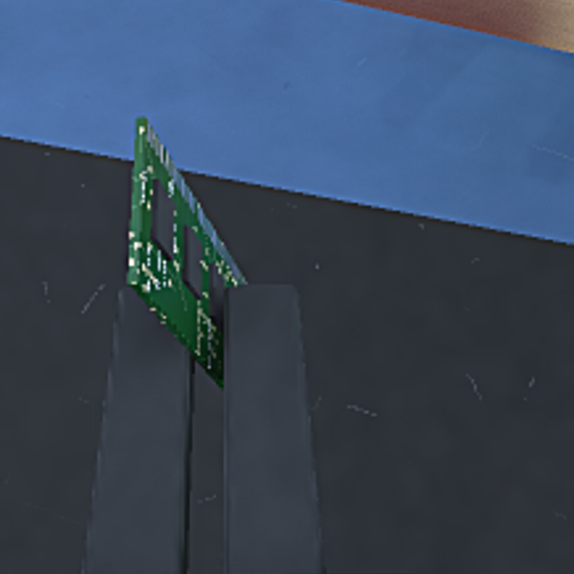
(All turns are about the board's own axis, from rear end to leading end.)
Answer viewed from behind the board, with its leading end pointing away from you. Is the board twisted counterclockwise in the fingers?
yes
